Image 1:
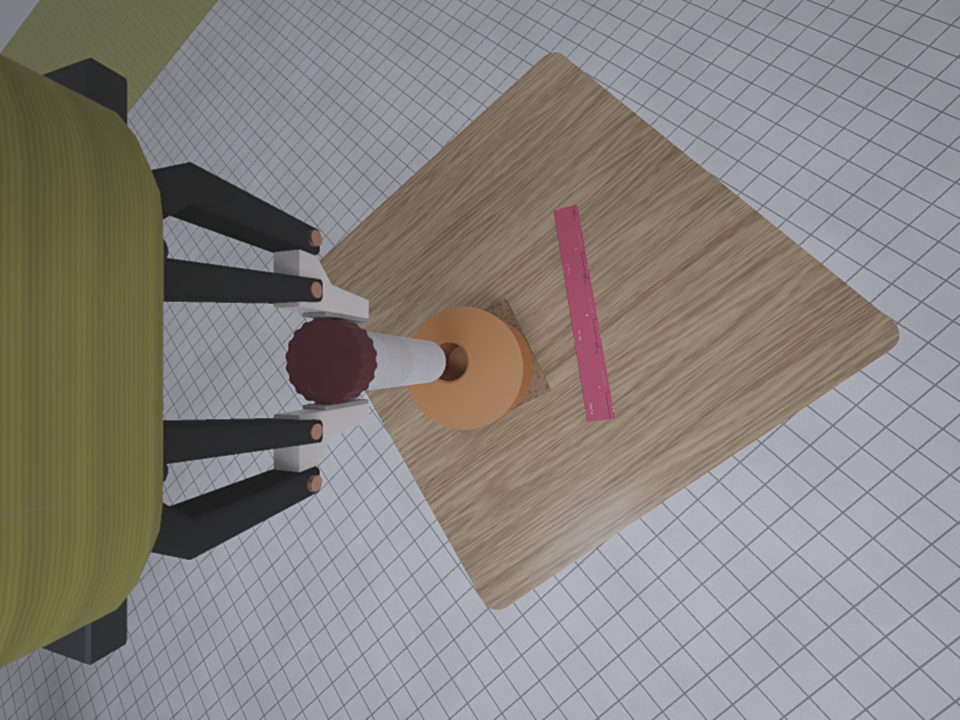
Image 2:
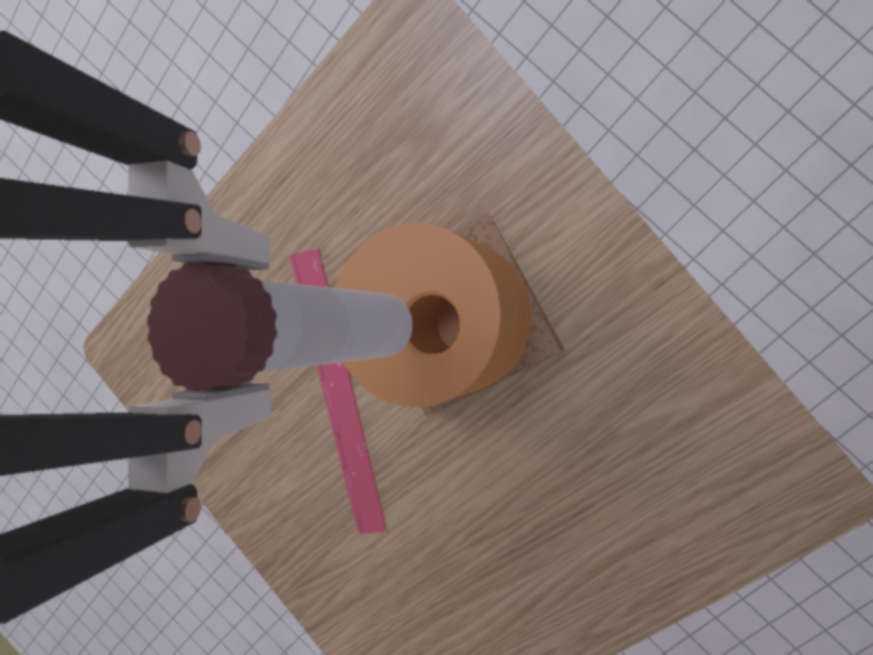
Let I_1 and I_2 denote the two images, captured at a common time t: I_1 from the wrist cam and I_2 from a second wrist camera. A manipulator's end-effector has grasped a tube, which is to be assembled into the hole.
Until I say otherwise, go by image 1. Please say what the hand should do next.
Shift the tube 1.2 mm to the far side. Then push it straight in.
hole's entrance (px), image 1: (447, 361)
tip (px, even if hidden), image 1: (426, 361)
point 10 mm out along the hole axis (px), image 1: (442, 361)
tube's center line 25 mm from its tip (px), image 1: (407, 361)
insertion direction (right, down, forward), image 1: [0.24, 0.01, 0.97]
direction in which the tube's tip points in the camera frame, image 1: [0.24, 0.01, 0.97]
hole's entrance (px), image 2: (430, 324)
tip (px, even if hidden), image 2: (384, 325)
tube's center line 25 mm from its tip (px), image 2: (349, 325)
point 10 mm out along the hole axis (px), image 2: (421, 324)
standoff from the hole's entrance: 40.9 mm
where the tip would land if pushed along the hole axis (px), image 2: (427, 324)
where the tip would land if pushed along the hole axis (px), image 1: (449, 361)
